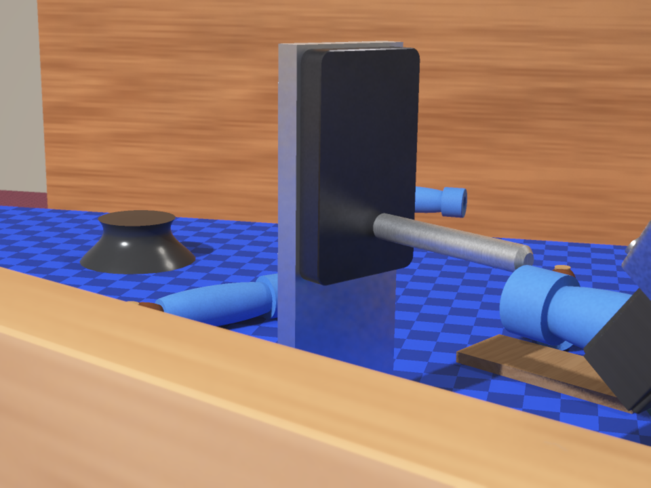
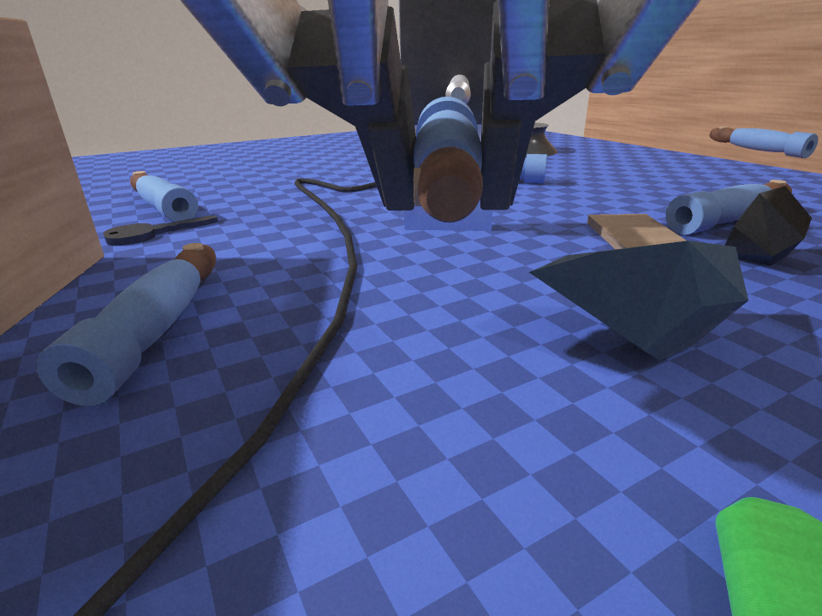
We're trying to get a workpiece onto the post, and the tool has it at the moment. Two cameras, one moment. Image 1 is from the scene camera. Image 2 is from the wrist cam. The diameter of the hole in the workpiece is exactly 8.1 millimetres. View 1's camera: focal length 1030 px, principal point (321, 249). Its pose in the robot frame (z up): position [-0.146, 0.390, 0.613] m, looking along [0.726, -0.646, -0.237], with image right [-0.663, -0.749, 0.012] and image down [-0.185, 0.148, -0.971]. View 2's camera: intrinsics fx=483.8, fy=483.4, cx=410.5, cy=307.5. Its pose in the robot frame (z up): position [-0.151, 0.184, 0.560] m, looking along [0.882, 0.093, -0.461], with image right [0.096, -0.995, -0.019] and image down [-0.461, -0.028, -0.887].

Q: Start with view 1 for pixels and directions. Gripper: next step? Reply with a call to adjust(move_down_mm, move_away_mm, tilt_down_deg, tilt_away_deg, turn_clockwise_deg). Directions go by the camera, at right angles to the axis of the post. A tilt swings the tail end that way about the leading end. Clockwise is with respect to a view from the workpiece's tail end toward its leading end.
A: adjust(-9.7, 0.2, 0, -2, 0)
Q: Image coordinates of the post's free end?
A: (528, 261)
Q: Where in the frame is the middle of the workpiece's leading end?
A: (520, 299)
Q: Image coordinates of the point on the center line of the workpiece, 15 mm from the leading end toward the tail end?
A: (571, 313)
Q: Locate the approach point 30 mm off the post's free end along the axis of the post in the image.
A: (634, 286)
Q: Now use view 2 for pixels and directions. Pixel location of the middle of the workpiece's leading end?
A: (446, 127)
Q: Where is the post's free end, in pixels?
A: (458, 94)
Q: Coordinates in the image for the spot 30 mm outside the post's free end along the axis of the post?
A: (456, 103)
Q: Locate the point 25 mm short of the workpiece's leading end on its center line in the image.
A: (447, 142)
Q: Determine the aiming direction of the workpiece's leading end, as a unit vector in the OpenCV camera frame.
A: [0.06, -0.48, 0.88]
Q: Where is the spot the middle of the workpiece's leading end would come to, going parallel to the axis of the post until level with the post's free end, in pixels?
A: (446, 127)
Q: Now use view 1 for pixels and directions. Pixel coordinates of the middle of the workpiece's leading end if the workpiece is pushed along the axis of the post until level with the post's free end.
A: (518, 298)
